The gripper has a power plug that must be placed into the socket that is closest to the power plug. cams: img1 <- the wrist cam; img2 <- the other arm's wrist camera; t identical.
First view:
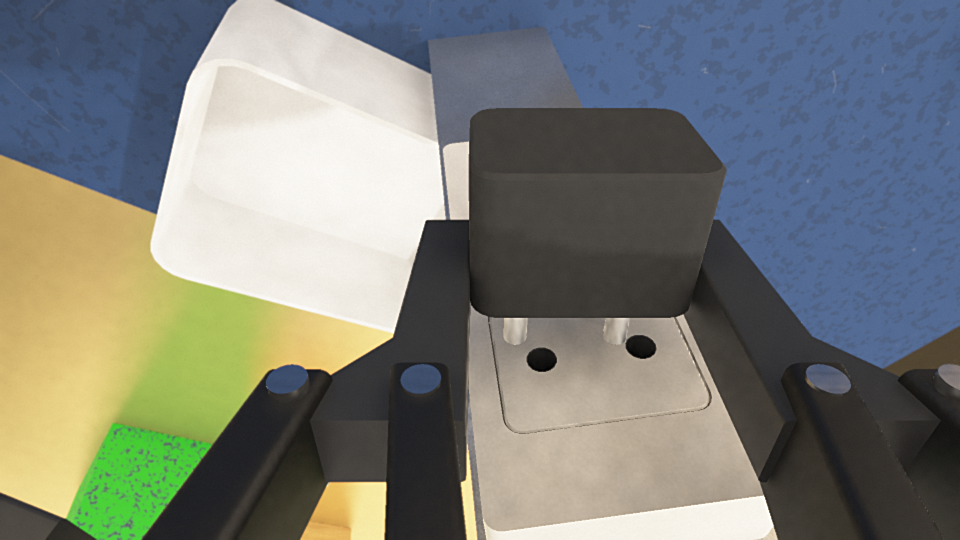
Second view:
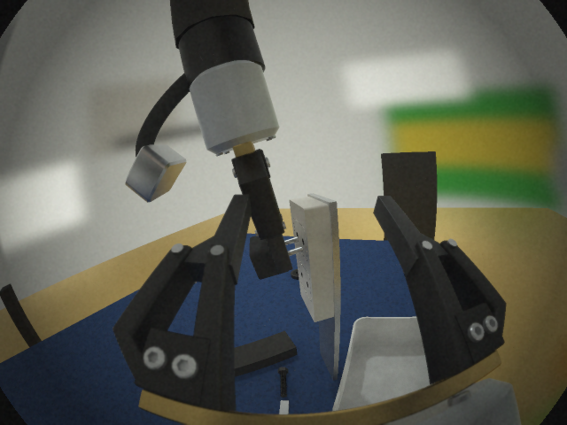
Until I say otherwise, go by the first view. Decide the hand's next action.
Swing the power plug's rear end 2 degrees left and 10 degrees towards the camera, pivoting on its tip. Twist it 6 degrees counterclockwise, as seen from its rear end. Move the power plug 5 mm right and 2 mm towards the camera. Then slide it straight in.

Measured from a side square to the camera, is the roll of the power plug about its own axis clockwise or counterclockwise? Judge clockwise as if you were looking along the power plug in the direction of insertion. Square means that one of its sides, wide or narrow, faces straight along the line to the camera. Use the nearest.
counterclockwise

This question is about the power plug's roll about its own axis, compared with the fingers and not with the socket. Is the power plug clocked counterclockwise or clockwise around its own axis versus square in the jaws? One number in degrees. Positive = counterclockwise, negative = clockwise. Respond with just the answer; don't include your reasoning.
0

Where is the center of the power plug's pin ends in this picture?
[564, 338]

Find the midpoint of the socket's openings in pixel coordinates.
[591, 353]

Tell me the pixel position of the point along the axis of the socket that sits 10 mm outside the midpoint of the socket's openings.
[594, 318]

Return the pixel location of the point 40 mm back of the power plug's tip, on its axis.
[587, 141]

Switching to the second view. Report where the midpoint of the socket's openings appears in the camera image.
[300, 238]

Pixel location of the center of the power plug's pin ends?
[300, 243]

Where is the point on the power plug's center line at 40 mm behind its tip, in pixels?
[255, 257]

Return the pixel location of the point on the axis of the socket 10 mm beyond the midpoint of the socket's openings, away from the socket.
[288, 240]

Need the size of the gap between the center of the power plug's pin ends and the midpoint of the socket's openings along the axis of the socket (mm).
1 mm

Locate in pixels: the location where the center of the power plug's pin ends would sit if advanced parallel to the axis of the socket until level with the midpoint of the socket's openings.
[301, 243]

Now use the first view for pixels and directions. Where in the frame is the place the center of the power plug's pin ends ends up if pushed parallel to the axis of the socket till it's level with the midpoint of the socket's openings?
[564, 342]
